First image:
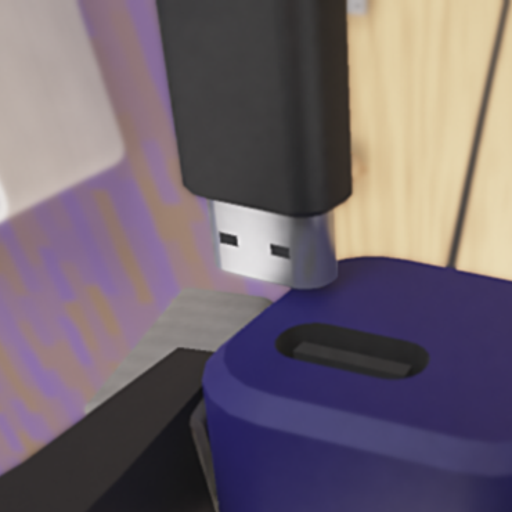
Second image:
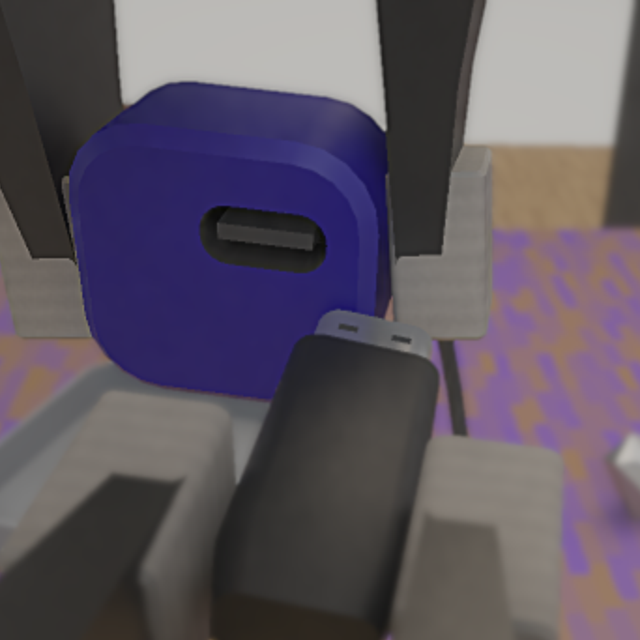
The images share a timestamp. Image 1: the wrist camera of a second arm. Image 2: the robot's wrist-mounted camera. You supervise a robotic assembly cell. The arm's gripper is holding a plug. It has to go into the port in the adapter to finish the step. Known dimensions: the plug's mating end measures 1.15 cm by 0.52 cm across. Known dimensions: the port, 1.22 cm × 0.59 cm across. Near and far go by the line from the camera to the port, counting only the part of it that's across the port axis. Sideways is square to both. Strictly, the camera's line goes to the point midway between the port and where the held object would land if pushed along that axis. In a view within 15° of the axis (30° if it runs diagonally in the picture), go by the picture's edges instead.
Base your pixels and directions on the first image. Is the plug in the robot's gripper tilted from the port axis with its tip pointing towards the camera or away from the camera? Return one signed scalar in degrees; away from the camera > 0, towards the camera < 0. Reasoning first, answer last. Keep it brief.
Tip at [276, 270]
20 mm back along its center line: [255, 32]
If it were straight, that would be at [261, 33]
The difference has a component of 0.7 px away from the camera
At about 2.23 px/mm, that's 0.7 / 2.23 = 0.3 mm
Its back end leans asin(0.3 / 20) = 1° that way, so its tip points towards the camera
Final answer: -1
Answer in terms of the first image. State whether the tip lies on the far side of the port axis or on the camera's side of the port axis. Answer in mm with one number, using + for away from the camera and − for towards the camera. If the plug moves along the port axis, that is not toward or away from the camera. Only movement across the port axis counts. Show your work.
The first image: tip at [276, 270], port at [352, 349]
The second image: tip at [375, 339], port at [262, 240]
Let g be the gap along the axis, d the offset away from the first image's camera, and s the offset to the right in the first image
s ≈ -5.9 mm
In the first image it looks 7.2 mm out along the axis: 0.85 g + 0.52 d + 0.03 s = 7.2
In the second image it looks 14.1 mm across the axis (right is positive): 0.85 d - 0.53 s = 14.1
Solving: g = 0.8 mm, d = 12.9 mm
Final answer: 12.9
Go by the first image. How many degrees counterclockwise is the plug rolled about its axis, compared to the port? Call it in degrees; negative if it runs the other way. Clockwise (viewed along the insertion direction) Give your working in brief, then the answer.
Across its tip, its midline runs from [222, 257] to [332, 284]
Matched to the port, that would run from [218, 260] to [335, 281]
So it's rolled about 7° clockwise
Final answer: -7
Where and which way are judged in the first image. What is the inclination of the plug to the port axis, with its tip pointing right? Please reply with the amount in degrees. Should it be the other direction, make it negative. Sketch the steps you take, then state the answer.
Tip at [276, 270]
20 mm back along its center line: [255, 32]
If it were straight, that would be at [261, 33]
The difference has a component of 6.6 px left
At about 13.92 px/mm, that's 6.6 / 13.92 = 0.5 mm
Its back end leans asin(0.5 / 20) = 1° that way, so its tip points right
Final answer: 1
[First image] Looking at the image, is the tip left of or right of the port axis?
left
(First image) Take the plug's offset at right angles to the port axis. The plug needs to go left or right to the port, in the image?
Right
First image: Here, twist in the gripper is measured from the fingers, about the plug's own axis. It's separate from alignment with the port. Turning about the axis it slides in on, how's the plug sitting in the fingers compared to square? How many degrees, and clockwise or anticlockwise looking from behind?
7 degrees clockwise
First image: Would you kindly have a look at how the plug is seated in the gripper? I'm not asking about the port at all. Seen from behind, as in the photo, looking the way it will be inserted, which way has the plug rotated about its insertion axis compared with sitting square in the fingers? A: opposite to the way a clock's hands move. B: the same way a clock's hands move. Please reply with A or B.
B
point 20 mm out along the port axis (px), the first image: [351, 86]
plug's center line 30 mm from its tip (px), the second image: [320, 539]
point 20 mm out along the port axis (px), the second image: [197, 343]
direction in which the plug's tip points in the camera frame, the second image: [0.09, -0.58, 0.81]
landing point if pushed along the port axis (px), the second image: [376, 336]
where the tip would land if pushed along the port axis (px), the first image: [276, 277]
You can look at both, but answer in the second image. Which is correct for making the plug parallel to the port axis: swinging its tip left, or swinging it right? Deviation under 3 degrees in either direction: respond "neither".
neither
